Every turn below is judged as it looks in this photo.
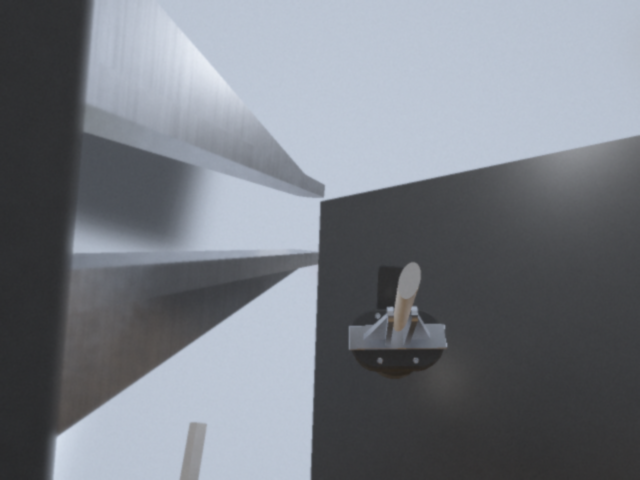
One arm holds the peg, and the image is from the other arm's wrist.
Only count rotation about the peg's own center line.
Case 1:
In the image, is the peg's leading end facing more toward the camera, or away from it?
toward
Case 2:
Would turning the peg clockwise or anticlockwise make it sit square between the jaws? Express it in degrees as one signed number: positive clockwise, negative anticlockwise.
-20
